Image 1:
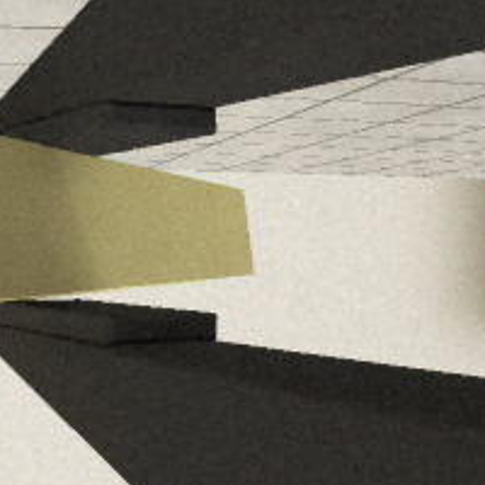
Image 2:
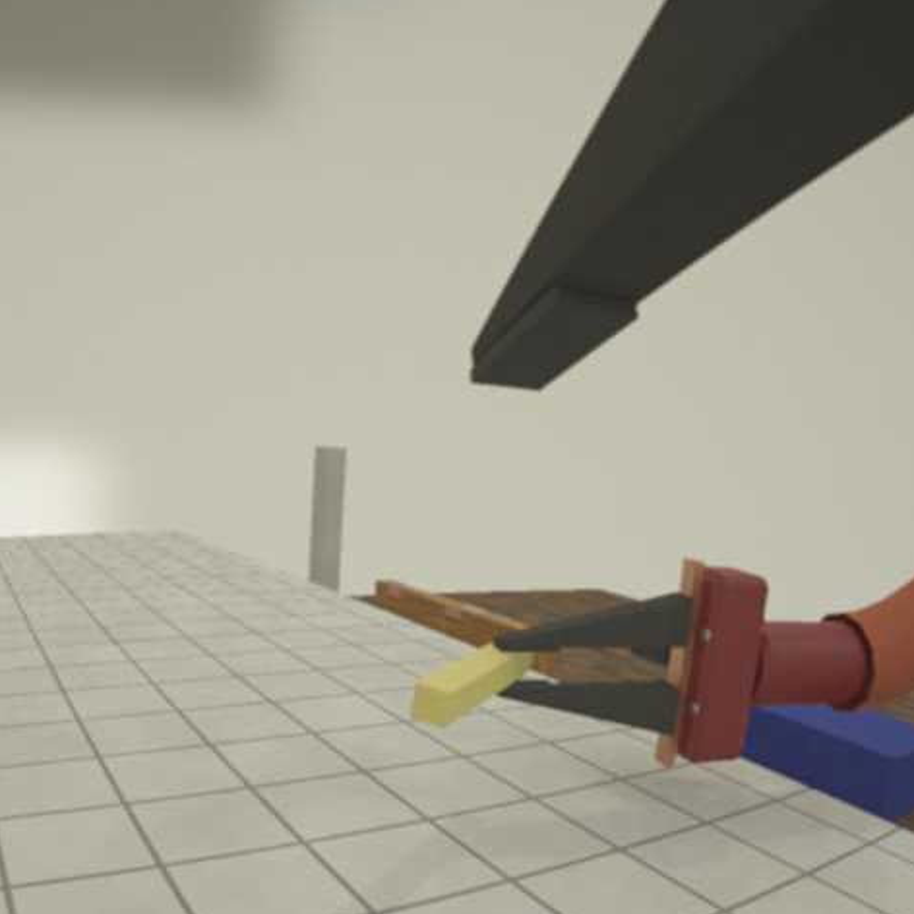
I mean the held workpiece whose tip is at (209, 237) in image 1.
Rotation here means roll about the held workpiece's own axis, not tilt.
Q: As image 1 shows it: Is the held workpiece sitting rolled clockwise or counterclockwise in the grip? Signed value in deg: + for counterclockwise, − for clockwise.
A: 7.5
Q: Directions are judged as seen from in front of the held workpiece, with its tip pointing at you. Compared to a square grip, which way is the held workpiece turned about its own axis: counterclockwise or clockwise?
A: clockwise
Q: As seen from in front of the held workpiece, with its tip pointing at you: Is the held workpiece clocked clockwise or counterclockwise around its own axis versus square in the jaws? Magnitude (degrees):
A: clockwise, 7.5°
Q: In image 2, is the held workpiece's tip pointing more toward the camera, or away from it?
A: toward
